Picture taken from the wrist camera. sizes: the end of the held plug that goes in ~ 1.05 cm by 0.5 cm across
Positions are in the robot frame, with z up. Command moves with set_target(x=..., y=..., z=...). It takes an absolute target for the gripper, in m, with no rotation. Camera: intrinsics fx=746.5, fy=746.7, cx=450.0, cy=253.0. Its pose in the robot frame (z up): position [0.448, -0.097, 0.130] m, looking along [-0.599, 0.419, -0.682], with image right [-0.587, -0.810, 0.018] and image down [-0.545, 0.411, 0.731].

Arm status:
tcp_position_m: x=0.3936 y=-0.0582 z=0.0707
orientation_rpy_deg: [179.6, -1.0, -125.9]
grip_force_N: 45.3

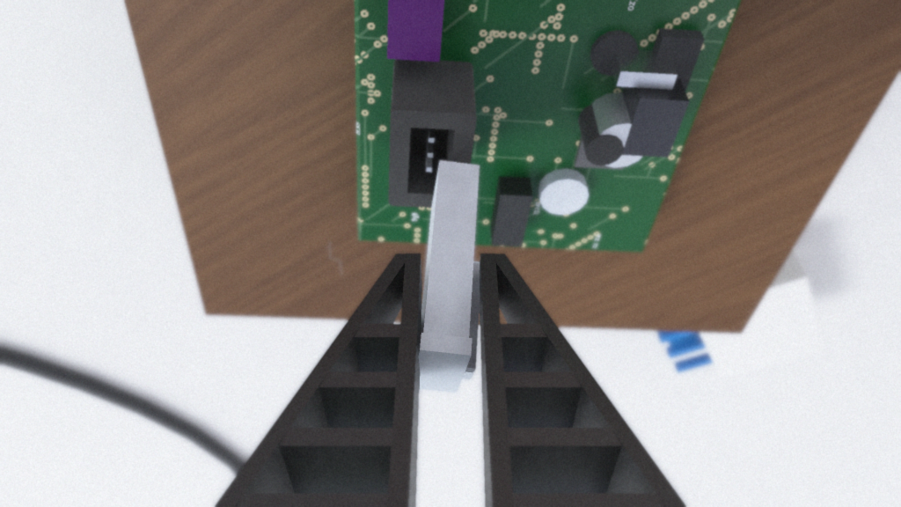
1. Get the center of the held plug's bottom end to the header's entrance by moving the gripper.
set_target(x=0.3973, y=-0.0570, z=0.0688)
